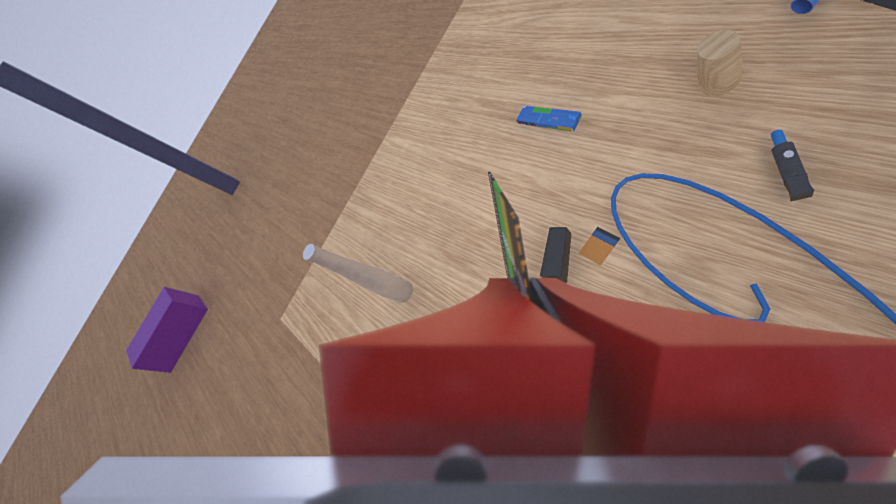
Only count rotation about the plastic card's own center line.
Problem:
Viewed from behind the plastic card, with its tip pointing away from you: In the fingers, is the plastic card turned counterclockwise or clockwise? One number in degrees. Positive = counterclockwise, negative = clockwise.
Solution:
12
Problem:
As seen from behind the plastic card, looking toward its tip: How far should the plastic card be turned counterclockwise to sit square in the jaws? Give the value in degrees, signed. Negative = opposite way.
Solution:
-12
